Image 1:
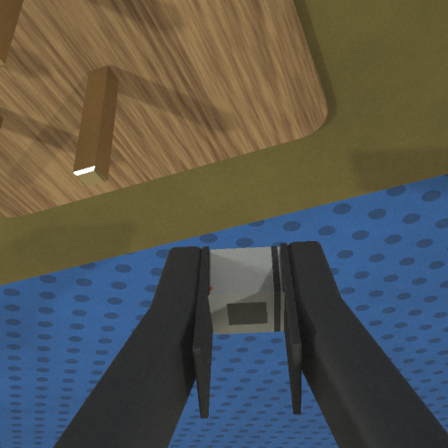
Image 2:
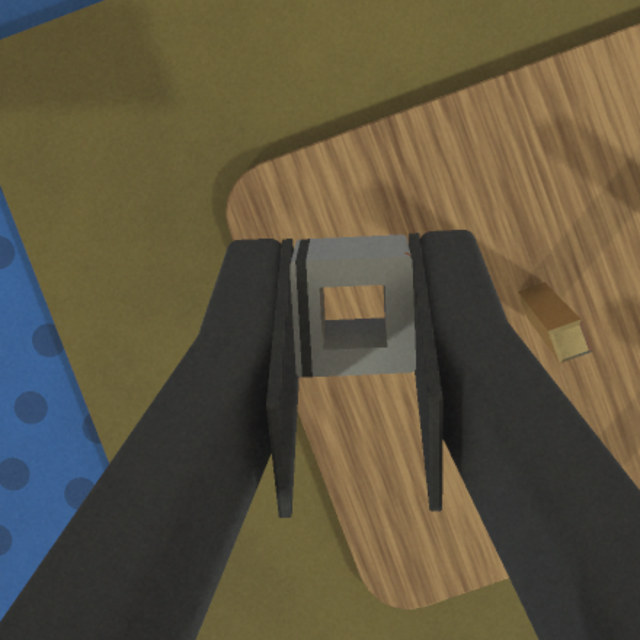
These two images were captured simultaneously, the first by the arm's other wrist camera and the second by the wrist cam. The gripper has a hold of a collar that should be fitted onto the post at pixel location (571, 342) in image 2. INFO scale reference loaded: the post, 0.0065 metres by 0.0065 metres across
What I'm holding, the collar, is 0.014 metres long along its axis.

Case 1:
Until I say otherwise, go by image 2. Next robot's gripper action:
Tilt the collar's rear end 6.4° up in the image, pivoting on its leading end. Roll it 17.7° counterclockwise, as seen from its rear end. Shift the collar 39.8 mm right and 13.6 mm down in the image. Then guide it straight on.
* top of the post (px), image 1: (90, 178)
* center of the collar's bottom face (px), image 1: (246, 268)
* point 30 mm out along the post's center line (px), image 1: (77, 278)
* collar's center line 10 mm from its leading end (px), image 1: (247, 300)
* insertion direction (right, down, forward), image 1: [-0.06, -0.80, 0.59]
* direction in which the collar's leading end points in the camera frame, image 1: [-0.03, -0.73, 0.68]
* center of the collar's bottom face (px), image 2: (353, 290)
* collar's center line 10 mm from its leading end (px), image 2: (353, 309)
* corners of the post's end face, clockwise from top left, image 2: (553, 334), (579, 325), (588, 350), (562, 359)
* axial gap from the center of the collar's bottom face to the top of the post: 21.2 mm
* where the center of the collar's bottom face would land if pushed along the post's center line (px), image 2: (356, 269)
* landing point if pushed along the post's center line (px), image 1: (241, 204)
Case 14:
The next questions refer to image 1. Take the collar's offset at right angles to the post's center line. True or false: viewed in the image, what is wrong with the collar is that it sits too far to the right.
True
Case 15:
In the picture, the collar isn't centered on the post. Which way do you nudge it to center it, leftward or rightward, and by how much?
Leftward, 41.0 mm
